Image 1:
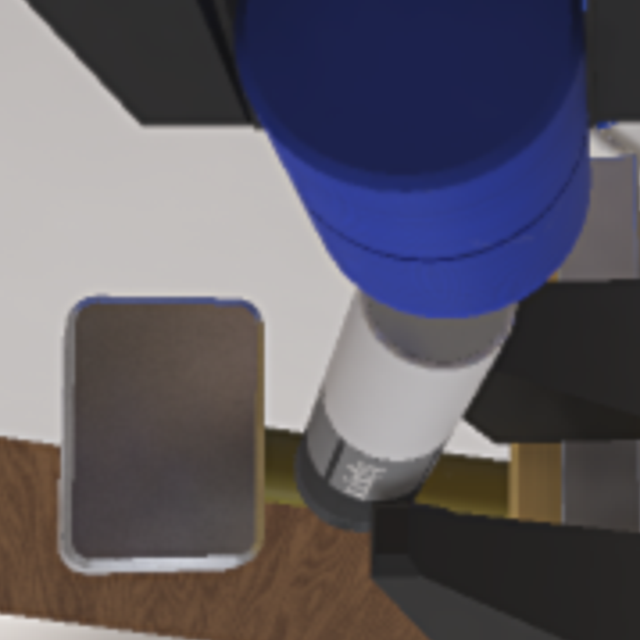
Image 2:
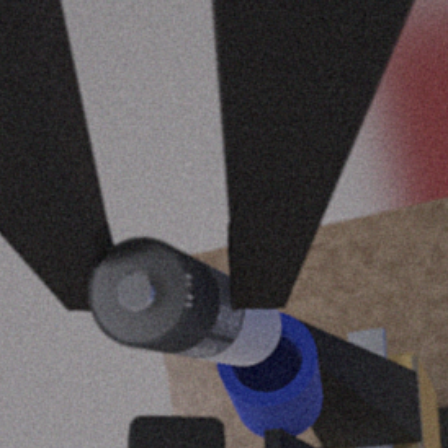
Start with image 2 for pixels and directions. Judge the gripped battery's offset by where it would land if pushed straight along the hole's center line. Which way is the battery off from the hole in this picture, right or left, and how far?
Left, 2.4 mm
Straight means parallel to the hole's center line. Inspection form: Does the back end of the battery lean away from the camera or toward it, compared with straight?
The back end leans 12.6° toward the camera.
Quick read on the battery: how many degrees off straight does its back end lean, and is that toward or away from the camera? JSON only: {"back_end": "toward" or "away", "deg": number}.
{"back_end": "toward", "deg": 12.6}
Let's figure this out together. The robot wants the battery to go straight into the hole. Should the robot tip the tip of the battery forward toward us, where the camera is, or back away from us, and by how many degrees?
Forward toward us, 12.6 degrees.
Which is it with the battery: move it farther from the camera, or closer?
Move it farther from the camera, 2.7 mm.
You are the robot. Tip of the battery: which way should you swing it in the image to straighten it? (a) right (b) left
b
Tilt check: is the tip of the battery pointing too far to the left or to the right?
right
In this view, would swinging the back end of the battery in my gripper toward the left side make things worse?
Yes
